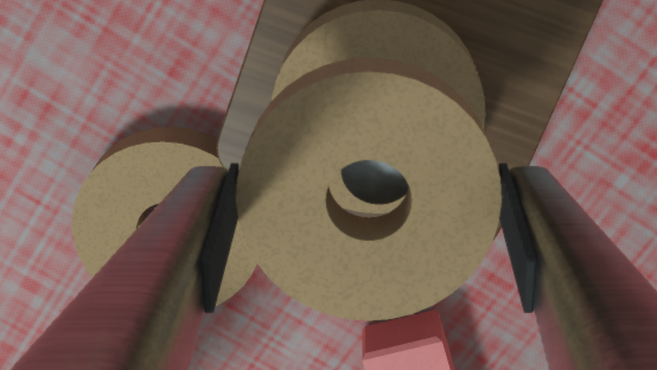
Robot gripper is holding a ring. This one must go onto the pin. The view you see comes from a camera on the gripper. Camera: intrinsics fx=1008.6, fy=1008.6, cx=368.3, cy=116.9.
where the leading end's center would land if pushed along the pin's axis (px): [368, 174]
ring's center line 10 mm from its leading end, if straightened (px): [368, 200]
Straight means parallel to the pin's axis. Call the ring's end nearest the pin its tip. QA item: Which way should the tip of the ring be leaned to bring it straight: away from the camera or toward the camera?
The tip should be leaned 3° toward the camera.
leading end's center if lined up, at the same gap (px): [379, 173]
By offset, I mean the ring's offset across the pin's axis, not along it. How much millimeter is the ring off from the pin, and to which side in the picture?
2.1 mm to the left
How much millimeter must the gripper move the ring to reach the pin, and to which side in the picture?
2.1 mm to the right
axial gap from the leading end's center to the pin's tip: 2.5 mm
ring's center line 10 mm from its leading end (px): [368, 197]
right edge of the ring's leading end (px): [493, 178]
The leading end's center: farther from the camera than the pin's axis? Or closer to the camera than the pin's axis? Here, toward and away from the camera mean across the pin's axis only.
farther
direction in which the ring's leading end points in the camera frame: [0.00, -0.28, 0.96]
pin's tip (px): [379, 169]
